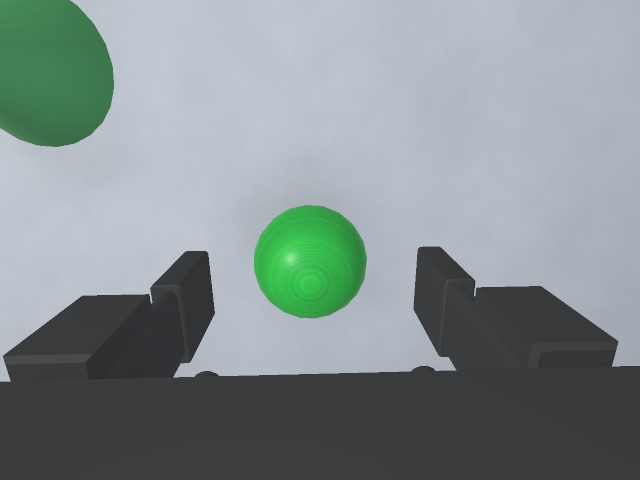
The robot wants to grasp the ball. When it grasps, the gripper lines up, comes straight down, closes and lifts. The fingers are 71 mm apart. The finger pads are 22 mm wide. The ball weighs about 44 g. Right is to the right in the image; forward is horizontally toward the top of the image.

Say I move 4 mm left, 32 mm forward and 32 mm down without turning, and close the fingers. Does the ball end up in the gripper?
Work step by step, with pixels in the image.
Open fingertips: (214, 177) and (389, 175)
Their height above the table: 35 mm
Way in: clear.
Between the pads: nothing. They close 6 mm to the side of it.
Answer: No

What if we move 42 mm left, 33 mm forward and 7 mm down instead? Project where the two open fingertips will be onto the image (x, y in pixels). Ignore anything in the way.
(83, 186) and (295, 182)

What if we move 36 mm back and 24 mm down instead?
(233, 336) and (394, 332)
